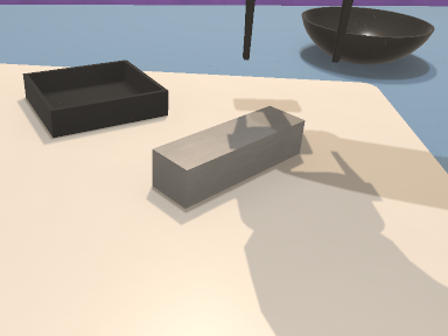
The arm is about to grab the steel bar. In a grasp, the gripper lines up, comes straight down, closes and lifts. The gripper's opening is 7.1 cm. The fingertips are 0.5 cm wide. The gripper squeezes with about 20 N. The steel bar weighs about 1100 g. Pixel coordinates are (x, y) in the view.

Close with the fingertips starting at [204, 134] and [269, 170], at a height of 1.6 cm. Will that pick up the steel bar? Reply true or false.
true
